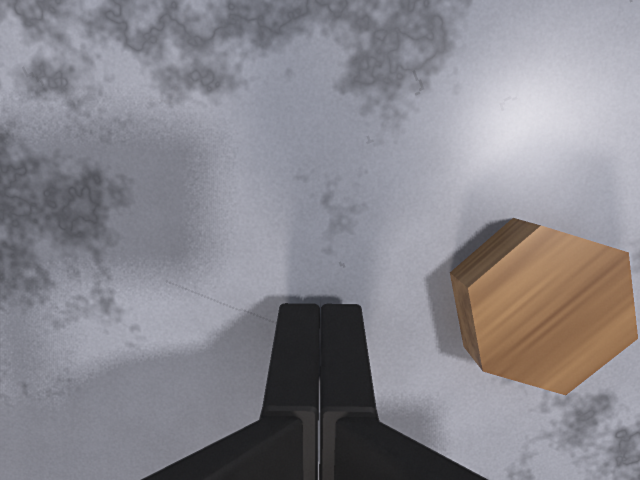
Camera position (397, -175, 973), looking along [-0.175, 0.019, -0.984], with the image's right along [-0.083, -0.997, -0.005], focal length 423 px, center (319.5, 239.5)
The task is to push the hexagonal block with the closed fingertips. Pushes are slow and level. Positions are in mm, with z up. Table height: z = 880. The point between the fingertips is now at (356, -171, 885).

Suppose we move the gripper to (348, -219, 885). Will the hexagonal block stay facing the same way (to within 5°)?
No
